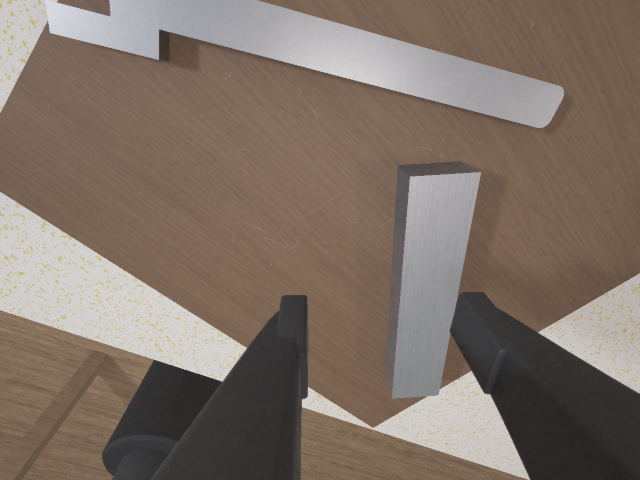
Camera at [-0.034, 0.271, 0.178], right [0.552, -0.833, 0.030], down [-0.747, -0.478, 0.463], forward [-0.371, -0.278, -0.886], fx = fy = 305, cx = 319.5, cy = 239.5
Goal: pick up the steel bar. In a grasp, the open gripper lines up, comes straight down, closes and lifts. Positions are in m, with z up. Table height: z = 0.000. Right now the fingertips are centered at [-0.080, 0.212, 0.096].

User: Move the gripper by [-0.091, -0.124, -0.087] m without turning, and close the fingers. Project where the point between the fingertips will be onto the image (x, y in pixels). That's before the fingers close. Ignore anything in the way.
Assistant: [406, 377]

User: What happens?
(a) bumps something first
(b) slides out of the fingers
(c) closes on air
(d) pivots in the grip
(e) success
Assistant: d
